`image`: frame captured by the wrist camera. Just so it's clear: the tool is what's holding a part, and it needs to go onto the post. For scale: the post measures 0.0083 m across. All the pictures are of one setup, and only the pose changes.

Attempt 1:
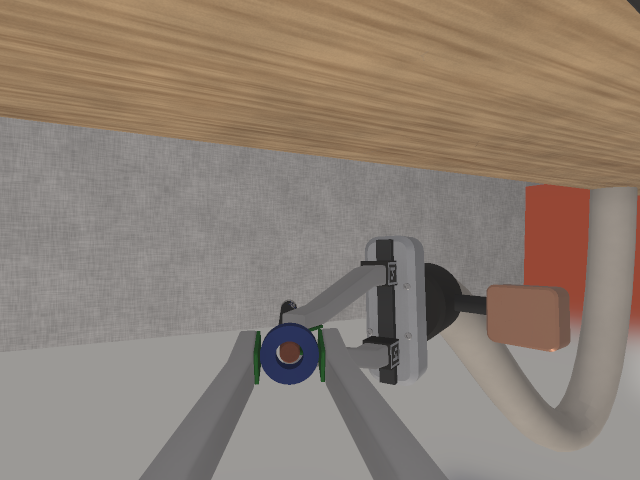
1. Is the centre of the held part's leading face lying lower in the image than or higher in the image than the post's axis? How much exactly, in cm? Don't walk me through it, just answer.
Higher, 0.15 cm
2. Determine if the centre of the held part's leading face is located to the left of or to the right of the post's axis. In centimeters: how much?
0.00 cm
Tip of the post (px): (289, 352)
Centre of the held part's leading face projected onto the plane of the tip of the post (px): (289, 348)
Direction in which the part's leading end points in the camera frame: [-0.04, -0.01, 1.00]

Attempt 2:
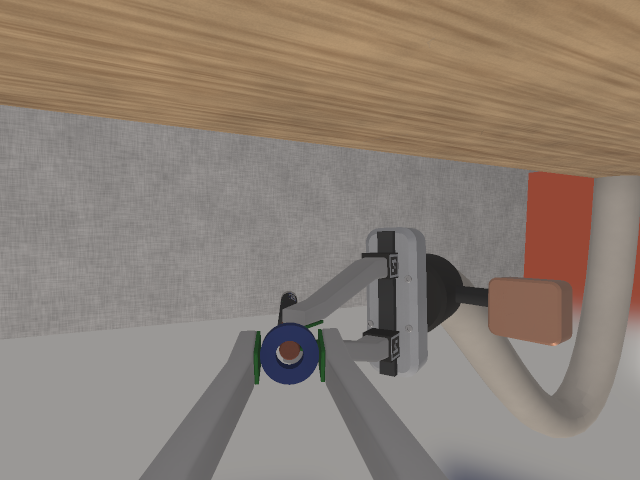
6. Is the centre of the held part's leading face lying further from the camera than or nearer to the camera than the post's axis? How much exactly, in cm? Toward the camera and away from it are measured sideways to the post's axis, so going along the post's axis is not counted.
0.00 cm
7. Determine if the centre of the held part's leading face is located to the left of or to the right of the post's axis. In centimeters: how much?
0.00 cm
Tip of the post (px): (289, 349)
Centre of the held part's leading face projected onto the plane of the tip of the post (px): (289, 349)
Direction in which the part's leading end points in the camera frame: [-0.07, 0.02, 1.00]

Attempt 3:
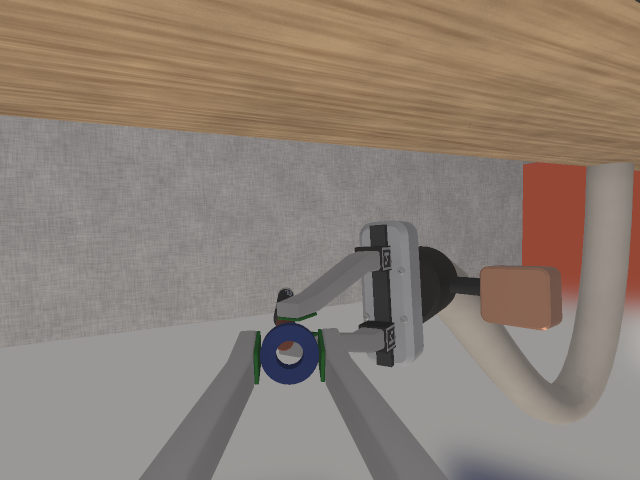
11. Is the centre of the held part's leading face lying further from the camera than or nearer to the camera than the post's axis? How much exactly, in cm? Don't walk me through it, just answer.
Further, 0.21 cm
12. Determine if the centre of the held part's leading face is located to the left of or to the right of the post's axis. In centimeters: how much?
Right, 0.24 cm
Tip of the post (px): (283, 341)
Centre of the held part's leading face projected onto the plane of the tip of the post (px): (289, 346)
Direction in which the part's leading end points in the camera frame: [-0.07, 0.02, 1.00]
